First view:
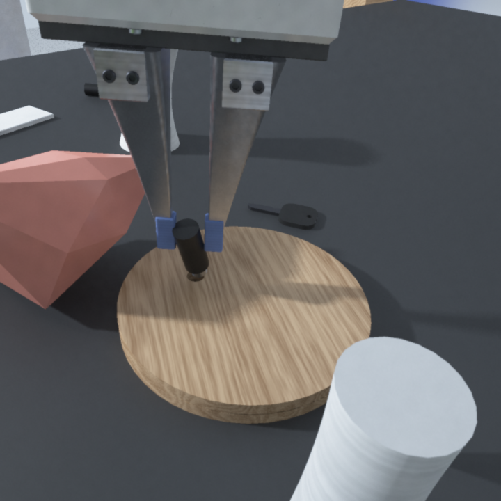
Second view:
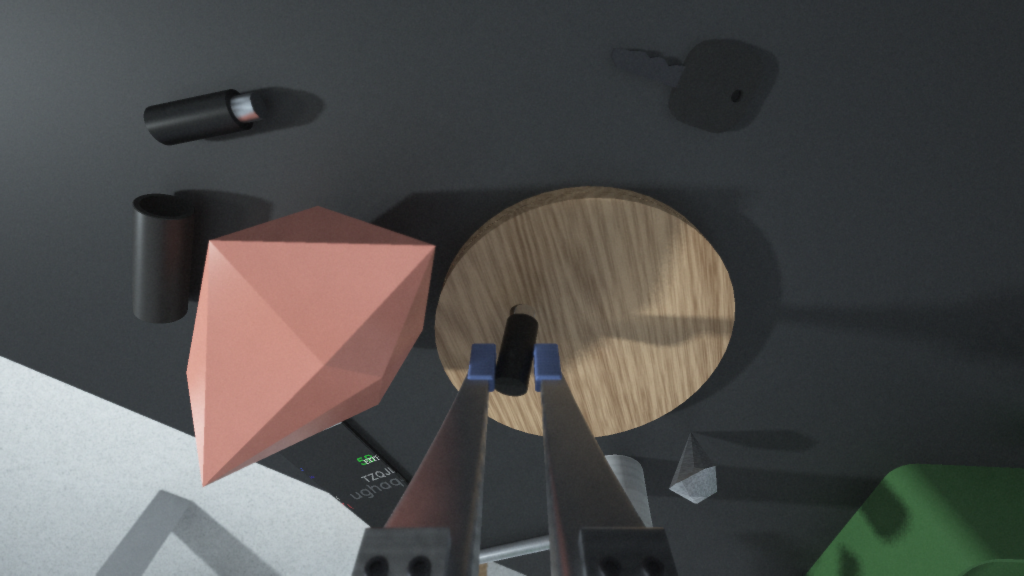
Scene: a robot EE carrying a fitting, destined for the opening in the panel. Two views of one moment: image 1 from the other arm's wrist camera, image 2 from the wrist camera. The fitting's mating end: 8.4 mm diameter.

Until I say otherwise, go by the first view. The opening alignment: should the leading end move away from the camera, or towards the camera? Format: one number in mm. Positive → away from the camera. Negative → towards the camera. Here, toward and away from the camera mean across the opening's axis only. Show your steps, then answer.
The first view: leading end at x=199, y=271, opening at x=195, y=276
The second view: leading end at x=525, y=310, opening at x=520, y=313
Let g be the gap along the axis, d the offset away from the first view's camera, and s the offset to the right in the first view
s ≈ 2.0 mm
In the first view it looks 2.5 mm out along the axis: 0.76 g + 0.65 d = 2.5
In the second view it looks -1.1 mm out along the axis: 0.57 g - 0.82 d - 0.05 s = -1.1
Solving: g = 1.4 mm, d = 2.2 mm
=> -2.2
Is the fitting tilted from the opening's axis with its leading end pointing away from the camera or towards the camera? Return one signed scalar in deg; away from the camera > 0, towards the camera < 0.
15
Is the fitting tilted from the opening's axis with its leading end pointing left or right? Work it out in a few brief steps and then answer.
Leading end at x=199, y=271
30 mm back along its center line: x=187, y=235
If it were straight, that would be at x=199, y=223
The difference has a component of 12.1 px left
At about 2.11 px/mm, that's 12.1 / 2.11 = 5.7 mm
Its back end leans asin(5.7 / 30) = 11° that way, so its leading end points right
=> Right
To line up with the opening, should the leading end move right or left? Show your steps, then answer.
Leading end at x=199, y=271, opening at x=195, y=276
Gap along the axis ≈ 1.4 mm
Pushed straight in, it lands at x=199, y=273
Its miss has a component of 3.9 px right
Scale that way ≈ 1.92 px/mm
Offset = 3.9 / 1.92 = 2.0 mm
=> Left
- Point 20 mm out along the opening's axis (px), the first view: x=195, y=245
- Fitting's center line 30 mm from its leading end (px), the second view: x=512, y=375
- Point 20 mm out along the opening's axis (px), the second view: x=521, y=344
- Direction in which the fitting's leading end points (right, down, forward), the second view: [0.17, -0.73, 0.66]
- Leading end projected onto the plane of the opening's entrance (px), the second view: x=525, y=308
